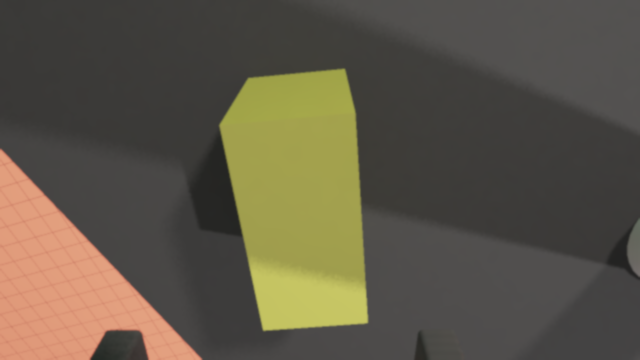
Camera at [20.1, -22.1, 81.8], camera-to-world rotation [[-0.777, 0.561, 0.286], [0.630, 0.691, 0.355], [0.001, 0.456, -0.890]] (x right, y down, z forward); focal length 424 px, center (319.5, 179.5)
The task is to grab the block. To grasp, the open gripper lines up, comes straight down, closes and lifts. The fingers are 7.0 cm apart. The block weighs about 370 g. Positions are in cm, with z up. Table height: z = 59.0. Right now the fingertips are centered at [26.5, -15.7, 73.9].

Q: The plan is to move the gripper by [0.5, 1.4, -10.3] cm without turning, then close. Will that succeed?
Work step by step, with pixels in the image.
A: Open fingertips: [237, 200] and [379, 200]
Their height above the table: 4.6 cm
Way in: clear.
The fingers overlap it by 2.8 cm from their tips.
Width at the pads: 5.2 cm
Once gripped, the pads press on it about 5° from head-on.
Weight: about 370 g
Center of mass: [305, 195], 0.3 cm horizontally from the middle of where it's gripped
The pads can hold that.
Answer: Yes

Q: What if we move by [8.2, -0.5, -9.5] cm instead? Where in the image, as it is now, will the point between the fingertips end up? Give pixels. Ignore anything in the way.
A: [169, 265]

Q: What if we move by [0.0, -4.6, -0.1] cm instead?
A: [146, 236]

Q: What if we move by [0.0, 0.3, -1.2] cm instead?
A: [291, 322]

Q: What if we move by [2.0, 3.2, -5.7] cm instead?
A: [307, 302]

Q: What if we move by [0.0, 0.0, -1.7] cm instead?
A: [286, 304]

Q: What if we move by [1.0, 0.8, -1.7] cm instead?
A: [279, 334]
